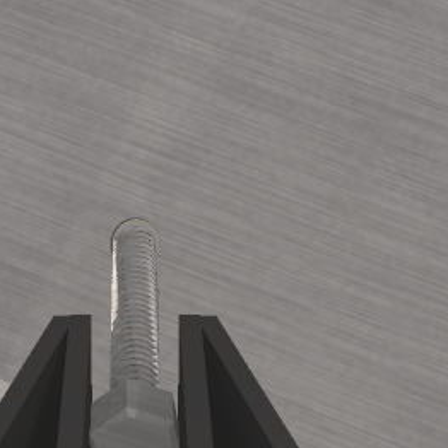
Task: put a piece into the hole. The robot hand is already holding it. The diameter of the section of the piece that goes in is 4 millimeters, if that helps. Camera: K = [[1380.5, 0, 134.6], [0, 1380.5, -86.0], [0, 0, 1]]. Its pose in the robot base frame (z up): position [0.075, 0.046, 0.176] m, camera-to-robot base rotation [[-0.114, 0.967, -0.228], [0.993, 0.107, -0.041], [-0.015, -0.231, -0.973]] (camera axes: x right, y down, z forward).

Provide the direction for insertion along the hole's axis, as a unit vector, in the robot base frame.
[0.00, 0.00, -1.00]
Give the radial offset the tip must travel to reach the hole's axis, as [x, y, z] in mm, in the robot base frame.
[0.0, 0.0, 0.0]
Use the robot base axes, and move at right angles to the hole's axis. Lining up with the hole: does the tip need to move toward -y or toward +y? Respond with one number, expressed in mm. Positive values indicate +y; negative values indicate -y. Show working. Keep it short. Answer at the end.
Move to the right ≈ 0.0 mm, along [-0.11, 0.99, 0.00]
Move toward the bottom of the picture ≈ 0.0 mm, along [0.99, 0.11, 0.00]
y: 0.0 × 0.99 + 0.0 × 0.11 = 0.0 mm
=> 0.0
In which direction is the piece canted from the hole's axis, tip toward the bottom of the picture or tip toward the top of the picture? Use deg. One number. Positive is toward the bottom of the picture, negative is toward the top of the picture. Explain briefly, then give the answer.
Tip at [135, 243]
20 mm back along its center line: [135, 380]
If it were straight, that would be at [131, 243]
The difference has a component of 138.4 px toward the bottom of the picture
At about 13.42 px/mm, that's 138.4 / 13.42 = 10.3 mm
Its back end leans asin(10.3 / 20) = 31° that way, so its tip points toward the top of the picture
=> -31
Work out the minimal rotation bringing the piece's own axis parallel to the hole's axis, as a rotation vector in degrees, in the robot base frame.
[4, -31, 0]
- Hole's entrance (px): [135, 243]
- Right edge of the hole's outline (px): [160, 243]
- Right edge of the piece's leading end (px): [156, 243]
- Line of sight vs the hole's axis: 1 degree
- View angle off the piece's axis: 31 degrees
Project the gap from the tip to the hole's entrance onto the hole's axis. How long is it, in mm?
Unclear when looking along the axis: about 0 to 8 mm. A look from the side would settle it.
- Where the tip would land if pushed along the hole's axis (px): [135, 243]
